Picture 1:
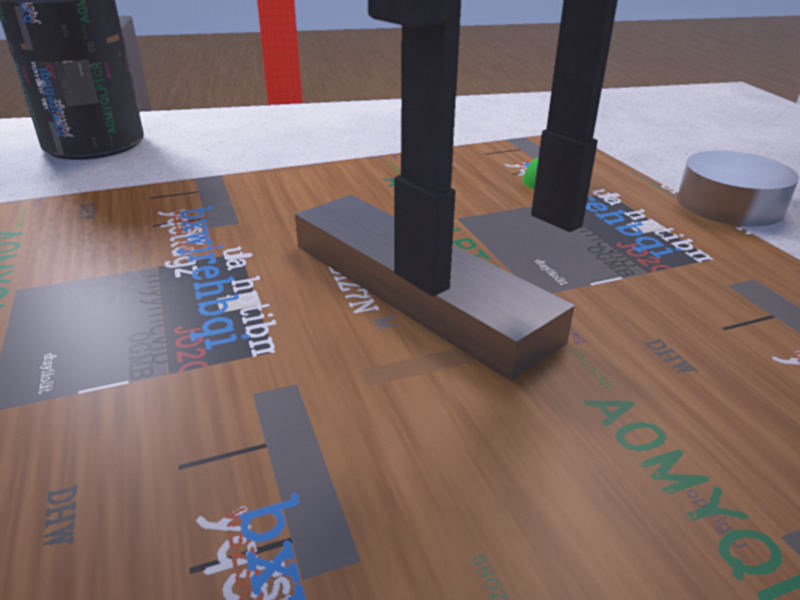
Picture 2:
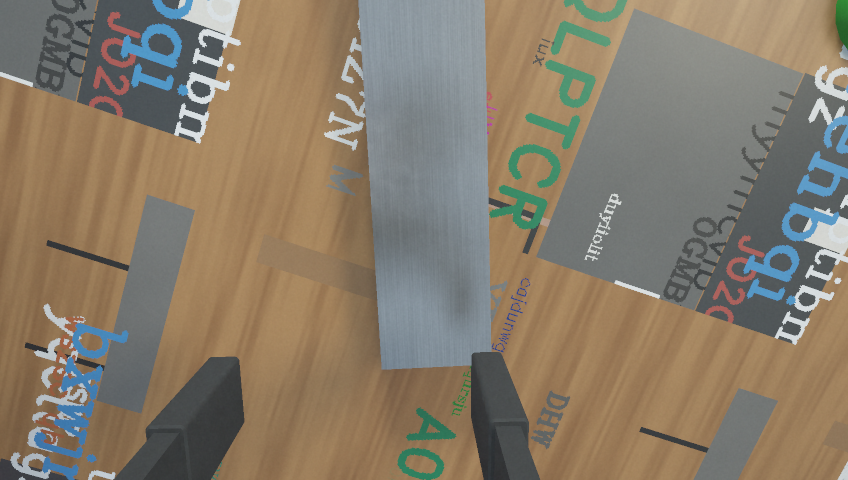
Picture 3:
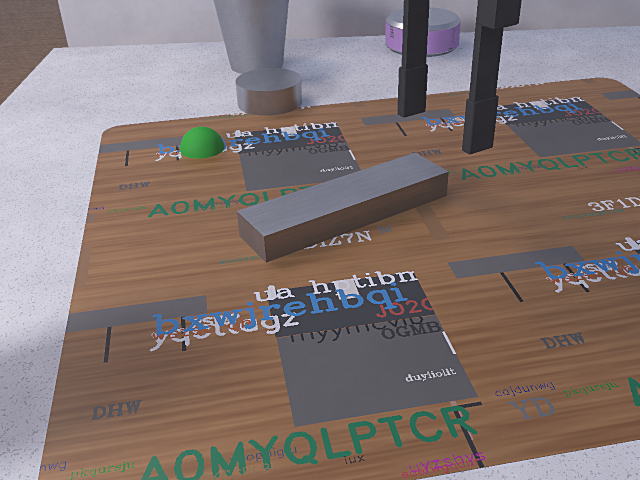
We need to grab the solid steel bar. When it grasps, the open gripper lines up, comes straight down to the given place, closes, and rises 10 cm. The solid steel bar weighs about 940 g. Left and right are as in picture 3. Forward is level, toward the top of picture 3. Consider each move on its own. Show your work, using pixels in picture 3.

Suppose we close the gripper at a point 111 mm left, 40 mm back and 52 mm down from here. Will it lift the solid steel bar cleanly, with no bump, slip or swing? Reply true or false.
Open fingertips: (262, 208) and (305, 249)
Their height above the table: 6 mm
Way in: clear.
The fingers overlap it by 14 mm from their tips.
Width at the pads: 38 mm
Once gripped, the pads press on it head-on.
Weight: about 940 g
Center of mass: (346, 203), 51 mm horizontally from the middle of where it's gripped
That's more twist than the pads can resist.
Answer: false

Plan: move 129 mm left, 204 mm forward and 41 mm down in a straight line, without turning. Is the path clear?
Path of the gripper's tip: (442, 130) to (275, 85)
Height above the table: 58 mm to 17 mm
After 203 mm, a finger hits the steel cylinder at (285, 76).
Answer: No.

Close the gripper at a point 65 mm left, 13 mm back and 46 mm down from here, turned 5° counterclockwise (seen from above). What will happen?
Open fingertips: (322, 183) and (376, 218)
Their height above the table: 11 mm
Way in: clear.
The fingers overlap it by 9 mm from their tips.
Width at the pads: 39 mm
Once gripped, the pads press on it head-on.
Weight: about 940 g
Center of mass: (346, 203), 2 mm horizontally from the middle of where it's gripped
The pads can hold that.
Answer: It's held firmly, and lifts cleanly.
